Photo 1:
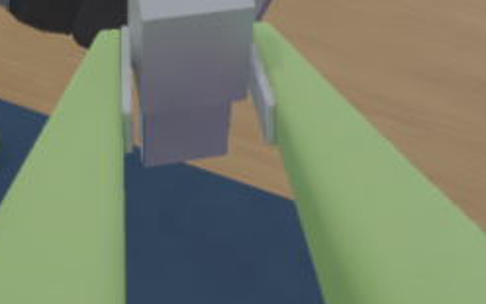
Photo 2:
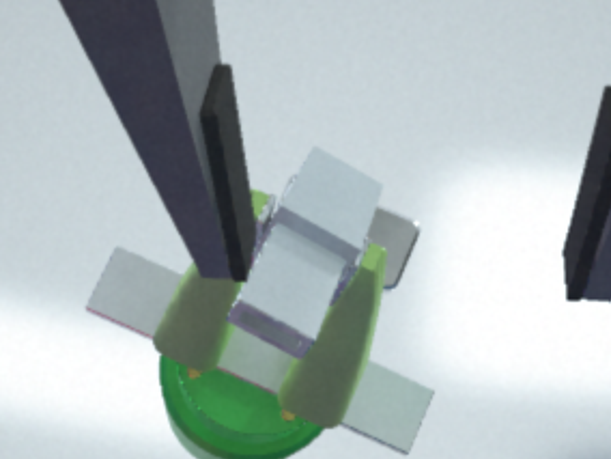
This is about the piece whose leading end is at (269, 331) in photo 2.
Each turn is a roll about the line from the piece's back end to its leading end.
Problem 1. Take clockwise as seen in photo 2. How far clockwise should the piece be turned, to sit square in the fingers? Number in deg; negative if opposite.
-6.2
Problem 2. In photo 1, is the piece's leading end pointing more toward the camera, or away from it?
away
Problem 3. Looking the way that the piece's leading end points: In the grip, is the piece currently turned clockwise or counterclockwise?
counterclockwise
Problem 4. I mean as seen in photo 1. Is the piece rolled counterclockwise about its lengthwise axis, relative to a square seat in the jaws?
yes
